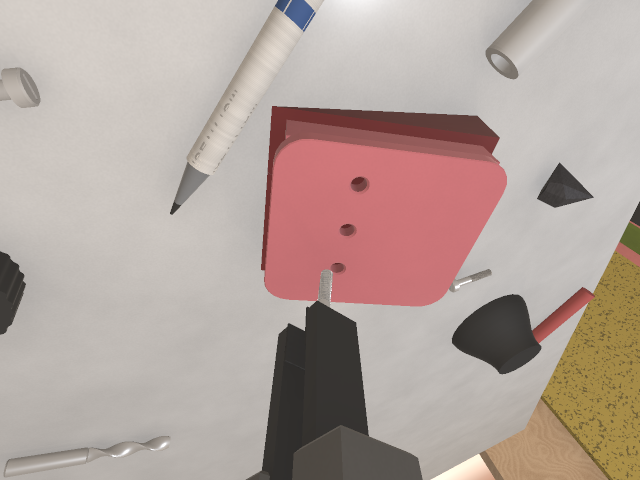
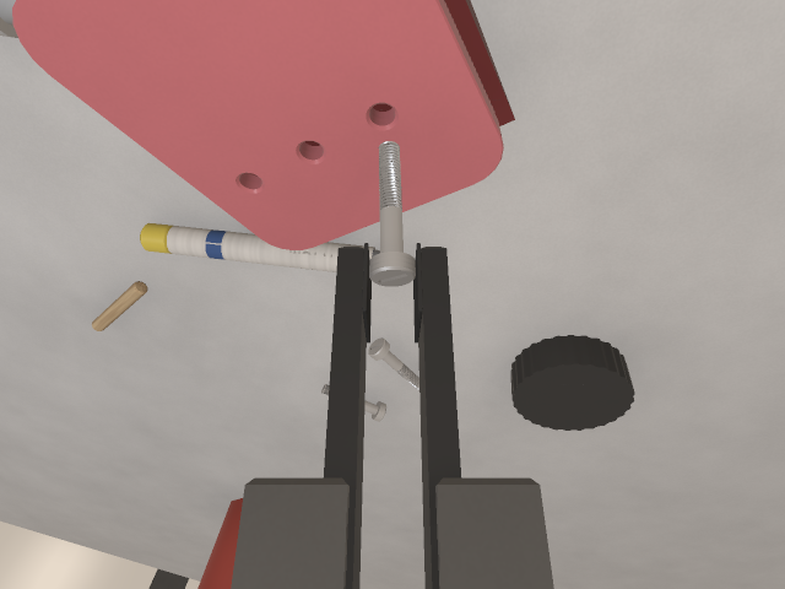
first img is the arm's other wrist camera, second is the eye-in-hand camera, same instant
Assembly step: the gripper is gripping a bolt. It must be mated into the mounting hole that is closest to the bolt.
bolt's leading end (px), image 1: (326, 273)
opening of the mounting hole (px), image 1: (337, 269)
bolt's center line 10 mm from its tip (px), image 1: (325, 290)
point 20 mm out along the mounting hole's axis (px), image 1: (343, 305)
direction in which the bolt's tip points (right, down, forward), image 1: [0.09, -0.55, 0.83]
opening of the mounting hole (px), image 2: (382, 117)
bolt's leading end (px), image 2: (389, 147)
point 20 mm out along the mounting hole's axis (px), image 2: (381, 180)
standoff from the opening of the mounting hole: 4.4 mm
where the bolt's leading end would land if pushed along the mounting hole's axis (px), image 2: (389, 135)
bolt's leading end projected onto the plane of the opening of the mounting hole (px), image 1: (326, 266)
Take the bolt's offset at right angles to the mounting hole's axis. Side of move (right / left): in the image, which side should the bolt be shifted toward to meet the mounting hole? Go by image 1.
Right
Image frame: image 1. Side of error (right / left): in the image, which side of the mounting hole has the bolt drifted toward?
Left
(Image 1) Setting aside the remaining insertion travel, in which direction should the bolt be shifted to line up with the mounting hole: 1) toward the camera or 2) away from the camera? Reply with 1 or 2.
2
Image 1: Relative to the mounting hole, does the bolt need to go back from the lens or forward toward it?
Back from the lens, 2.5 mm.
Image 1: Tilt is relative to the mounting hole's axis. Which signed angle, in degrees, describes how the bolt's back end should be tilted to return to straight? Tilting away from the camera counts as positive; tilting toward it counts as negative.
+6°
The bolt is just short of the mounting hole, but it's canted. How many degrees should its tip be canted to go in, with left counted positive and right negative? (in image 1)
+8°
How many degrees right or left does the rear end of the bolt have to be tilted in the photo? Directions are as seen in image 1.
8° right.
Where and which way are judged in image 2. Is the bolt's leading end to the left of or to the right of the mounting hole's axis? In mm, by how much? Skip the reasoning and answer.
right, 1.7 mm
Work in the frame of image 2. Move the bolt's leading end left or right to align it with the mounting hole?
left
